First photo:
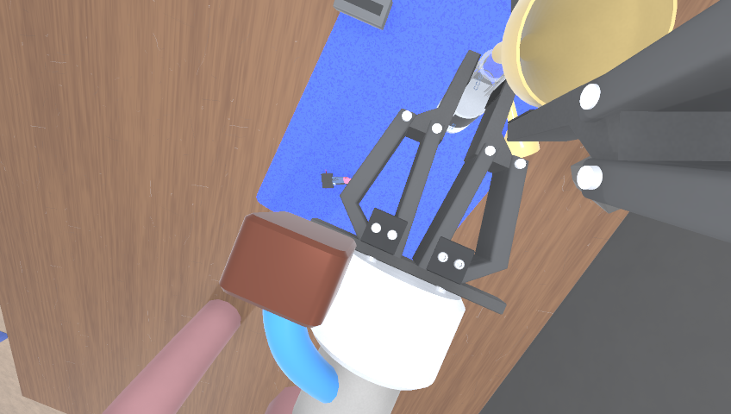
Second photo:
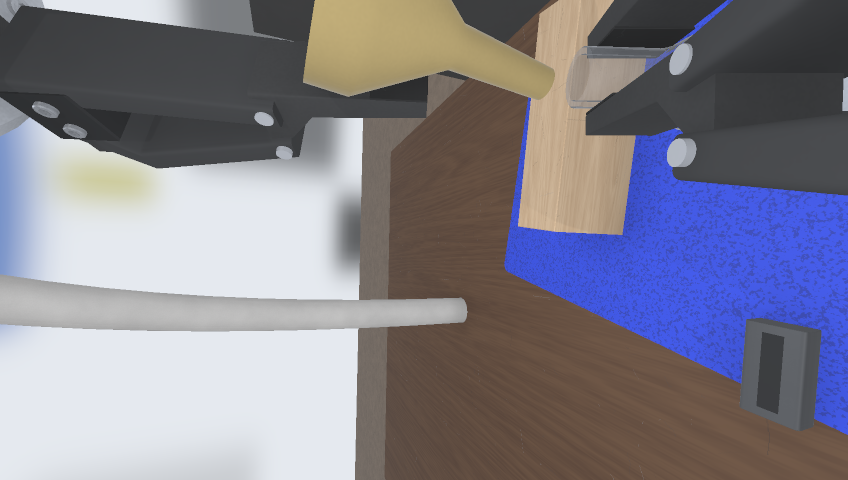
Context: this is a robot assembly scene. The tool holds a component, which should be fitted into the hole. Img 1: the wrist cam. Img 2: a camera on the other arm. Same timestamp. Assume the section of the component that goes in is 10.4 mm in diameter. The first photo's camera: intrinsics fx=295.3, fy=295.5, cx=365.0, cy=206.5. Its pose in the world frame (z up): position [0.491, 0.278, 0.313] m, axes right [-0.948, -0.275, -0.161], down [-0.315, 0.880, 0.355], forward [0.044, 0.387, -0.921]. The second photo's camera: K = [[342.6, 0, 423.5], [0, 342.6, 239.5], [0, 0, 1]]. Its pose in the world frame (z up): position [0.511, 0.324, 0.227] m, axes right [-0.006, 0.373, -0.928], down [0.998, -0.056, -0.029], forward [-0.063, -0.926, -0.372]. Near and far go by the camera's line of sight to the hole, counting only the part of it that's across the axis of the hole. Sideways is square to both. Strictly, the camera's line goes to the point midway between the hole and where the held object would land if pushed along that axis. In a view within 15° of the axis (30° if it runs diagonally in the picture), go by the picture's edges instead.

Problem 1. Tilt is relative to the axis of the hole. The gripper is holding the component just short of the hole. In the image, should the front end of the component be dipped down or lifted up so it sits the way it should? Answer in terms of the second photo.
up
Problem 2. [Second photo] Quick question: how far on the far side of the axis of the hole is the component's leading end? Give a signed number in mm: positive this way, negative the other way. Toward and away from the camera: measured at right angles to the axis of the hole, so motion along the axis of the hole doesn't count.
+0.1
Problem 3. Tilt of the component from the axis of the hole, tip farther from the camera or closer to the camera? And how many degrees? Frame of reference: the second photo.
farther, 15°
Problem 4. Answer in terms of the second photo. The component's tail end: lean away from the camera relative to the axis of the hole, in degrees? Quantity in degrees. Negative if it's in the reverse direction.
-15
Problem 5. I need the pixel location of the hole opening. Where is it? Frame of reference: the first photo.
(496, 65)
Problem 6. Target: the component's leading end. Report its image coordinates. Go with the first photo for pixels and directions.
(501, 52)
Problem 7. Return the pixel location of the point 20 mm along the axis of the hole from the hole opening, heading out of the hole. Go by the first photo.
(515, 42)
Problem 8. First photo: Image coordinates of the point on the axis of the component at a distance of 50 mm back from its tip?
(572, 39)
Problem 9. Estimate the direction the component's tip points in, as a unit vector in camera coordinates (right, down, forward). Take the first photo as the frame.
[0.04, -0.41, 0.91]
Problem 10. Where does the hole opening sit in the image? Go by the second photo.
(578, 78)
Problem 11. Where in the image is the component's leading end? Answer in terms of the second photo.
(543, 83)
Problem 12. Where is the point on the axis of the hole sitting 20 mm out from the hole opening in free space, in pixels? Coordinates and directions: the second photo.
(504, 76)
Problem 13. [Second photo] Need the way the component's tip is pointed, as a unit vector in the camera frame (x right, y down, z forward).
[0.91, 0.16, 0.38]
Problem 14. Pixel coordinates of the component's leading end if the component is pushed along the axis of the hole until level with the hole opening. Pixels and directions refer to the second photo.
(576, 84)
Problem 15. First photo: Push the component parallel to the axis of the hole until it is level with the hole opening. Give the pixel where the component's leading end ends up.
(493, 62)
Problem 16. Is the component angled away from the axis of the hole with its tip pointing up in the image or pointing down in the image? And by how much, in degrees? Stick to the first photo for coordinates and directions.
up, 22°
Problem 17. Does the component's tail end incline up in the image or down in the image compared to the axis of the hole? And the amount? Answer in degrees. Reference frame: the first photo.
down, 22°
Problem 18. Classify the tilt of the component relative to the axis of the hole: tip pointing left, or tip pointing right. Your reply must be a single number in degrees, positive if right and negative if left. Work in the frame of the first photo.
-1
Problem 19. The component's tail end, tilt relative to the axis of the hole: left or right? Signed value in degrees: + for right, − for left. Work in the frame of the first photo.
+1
